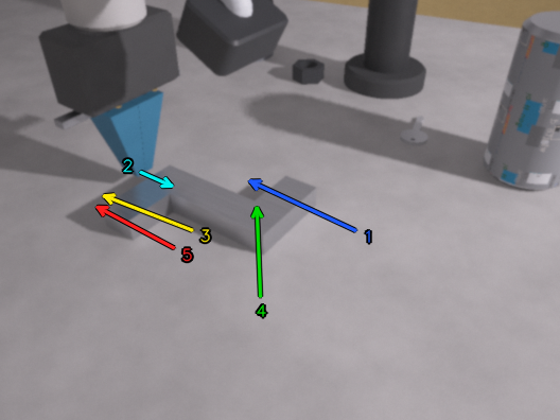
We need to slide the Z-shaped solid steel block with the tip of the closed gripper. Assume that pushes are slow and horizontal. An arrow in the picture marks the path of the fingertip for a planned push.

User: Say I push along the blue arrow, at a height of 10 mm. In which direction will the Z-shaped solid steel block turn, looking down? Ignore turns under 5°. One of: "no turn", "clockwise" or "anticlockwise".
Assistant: anticlockwise
